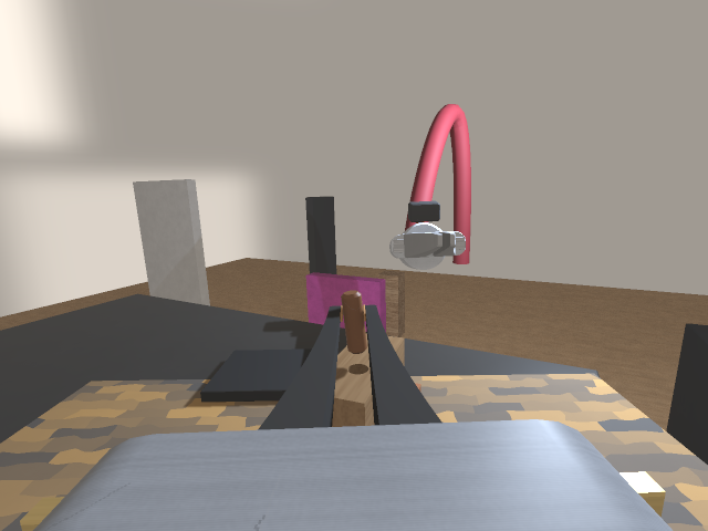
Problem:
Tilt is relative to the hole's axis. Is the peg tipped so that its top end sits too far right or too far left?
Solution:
left

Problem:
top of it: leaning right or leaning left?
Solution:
left

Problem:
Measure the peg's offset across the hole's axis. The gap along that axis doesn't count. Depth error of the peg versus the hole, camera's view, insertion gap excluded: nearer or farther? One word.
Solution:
farther
